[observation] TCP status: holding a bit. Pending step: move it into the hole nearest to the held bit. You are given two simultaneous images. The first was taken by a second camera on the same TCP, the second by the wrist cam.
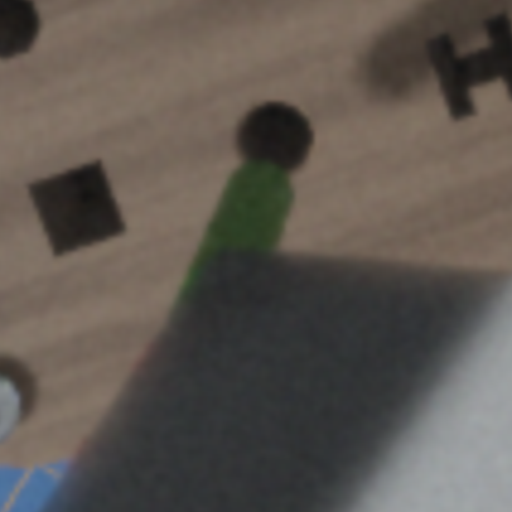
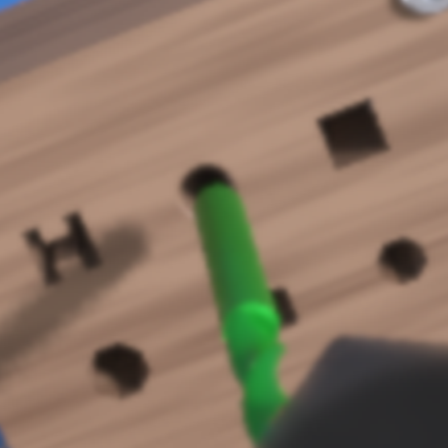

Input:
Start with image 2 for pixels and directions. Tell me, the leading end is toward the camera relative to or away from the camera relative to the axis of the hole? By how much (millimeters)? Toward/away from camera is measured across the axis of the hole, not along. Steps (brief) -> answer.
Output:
Image 2: leading end at [218, 208], hole at [206, 192]
Image 1: leading end at [259, 193], hole at [275, 139]
Let g be the gap along the axis, d the offset away from image 2's camera, and s the offset to the right in image 2
s ≈ 0.7 mm
In image 2 it looks 1.5 mm out along the axis: 0.32 g + 0.95 d - 0.01 s = 1.5
In image 1 it looks 3.4 mm out along the axis: 0.22 g - 0.89 d + 0.4 s = 3.4
Solving: g = 8.7 mm, d = -1.4 mm
Answer: Toward, 1.4 mm
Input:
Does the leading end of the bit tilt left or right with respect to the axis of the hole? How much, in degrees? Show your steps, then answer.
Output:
Leading end at [218, 208]
30 mm back along its center line: [256, 348]
If it were straight, that would be at [246, 346]
The difference has a component of 8.7 px right
At about 14.17 px/mm, that's 8.7 / 14.17 = 0.6 mm
Its back end leans asin(0.6 / 30) = 1° that way, so its leading end points left
Answer: Left, 1°
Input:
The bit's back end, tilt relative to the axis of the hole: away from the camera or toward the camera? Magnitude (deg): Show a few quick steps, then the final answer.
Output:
If it were straight, the bit would be seen about 19° from end-on
It's seen about 20° from end-on
Its back end leans 20 - 19 = 1° away from the camera, so its leading end points toward the camera
Answer: Away, 1°
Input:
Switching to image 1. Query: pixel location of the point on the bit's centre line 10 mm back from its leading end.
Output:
[244, 232]
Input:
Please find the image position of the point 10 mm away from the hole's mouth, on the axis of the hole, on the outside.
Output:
[265, 175]
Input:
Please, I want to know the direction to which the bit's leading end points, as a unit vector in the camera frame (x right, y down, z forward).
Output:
[0.12, -0.31, 0.94]
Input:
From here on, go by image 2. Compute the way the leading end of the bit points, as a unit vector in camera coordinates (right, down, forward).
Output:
[-0.12, -0.45, 0.89]
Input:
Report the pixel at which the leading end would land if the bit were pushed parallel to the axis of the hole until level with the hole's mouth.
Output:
[211, 175]
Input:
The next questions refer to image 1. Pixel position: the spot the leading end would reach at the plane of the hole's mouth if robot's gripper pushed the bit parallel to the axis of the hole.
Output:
[268, 161]
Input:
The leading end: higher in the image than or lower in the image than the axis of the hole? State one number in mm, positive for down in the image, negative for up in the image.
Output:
1.5
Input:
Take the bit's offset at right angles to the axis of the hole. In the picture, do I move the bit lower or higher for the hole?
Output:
Move it higher in the picture.
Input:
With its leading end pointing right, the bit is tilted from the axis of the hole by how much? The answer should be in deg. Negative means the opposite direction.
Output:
1
